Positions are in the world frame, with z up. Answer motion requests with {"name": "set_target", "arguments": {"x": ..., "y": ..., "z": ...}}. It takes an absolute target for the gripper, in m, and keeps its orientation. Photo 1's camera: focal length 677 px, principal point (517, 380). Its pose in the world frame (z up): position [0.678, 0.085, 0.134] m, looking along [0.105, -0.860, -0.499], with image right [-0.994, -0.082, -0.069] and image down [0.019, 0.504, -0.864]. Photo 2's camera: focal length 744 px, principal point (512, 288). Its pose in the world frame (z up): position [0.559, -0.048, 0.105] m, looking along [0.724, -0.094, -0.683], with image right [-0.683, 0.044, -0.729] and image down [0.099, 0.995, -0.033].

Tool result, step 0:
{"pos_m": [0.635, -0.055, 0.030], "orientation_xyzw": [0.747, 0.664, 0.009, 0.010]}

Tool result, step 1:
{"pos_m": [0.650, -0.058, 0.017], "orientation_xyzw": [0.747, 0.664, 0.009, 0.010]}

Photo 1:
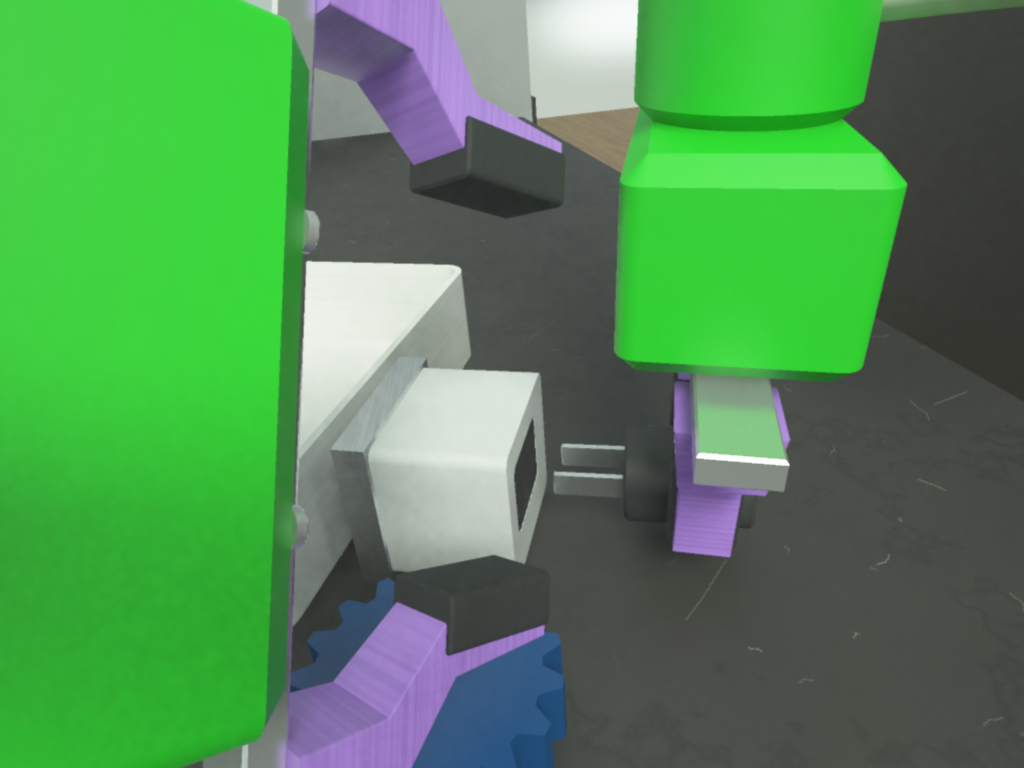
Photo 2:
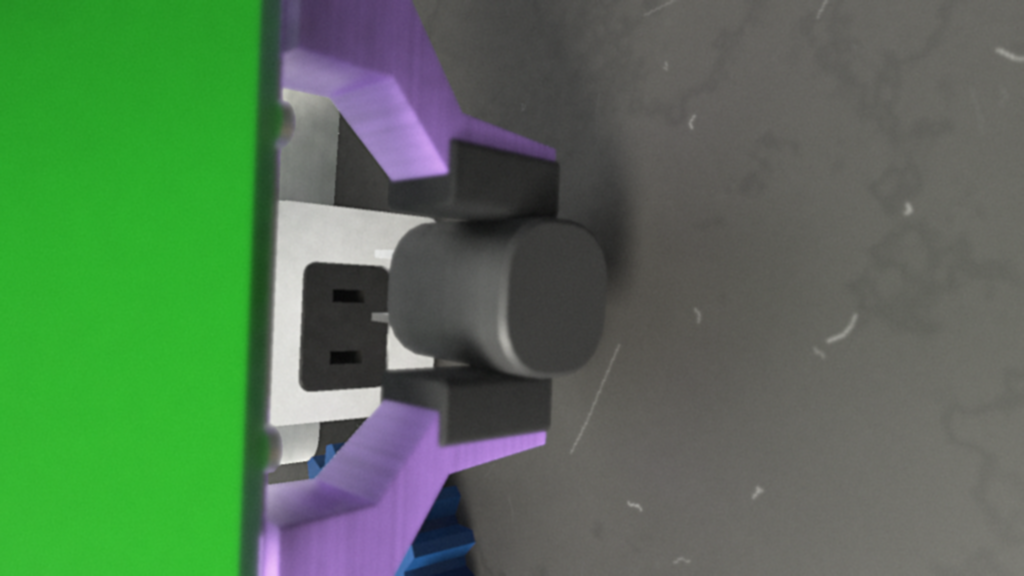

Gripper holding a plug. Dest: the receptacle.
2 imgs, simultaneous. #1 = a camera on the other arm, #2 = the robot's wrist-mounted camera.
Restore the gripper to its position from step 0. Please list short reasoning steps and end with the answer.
Now at [0.650, -0.058, 0.017]
Move by [-0.015, 0.003, 0.013]
x: 0.650 - 0.015 = 0.635
y: -0.058 + 0.003 = -0.055
z: 0.017 + 0.013 = 0.030
Answer: {"name": "set_target", "arguments": {"x": 0.635, "y": -0.055, "z": 0.030}}
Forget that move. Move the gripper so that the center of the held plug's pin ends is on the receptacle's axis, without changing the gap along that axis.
{"name": "set_target", "arguments": {"x": 0.651, "y": -0.049, "z": 0.022}}
